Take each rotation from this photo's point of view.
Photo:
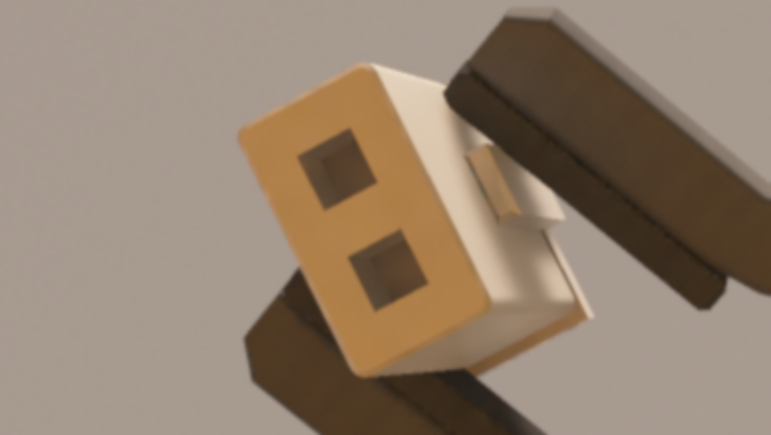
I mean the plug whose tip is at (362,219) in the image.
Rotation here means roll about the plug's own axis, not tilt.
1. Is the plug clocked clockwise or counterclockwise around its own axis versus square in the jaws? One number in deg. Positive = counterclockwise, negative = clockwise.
-21
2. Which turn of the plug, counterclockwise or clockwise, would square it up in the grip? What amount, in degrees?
21° counterclockwise
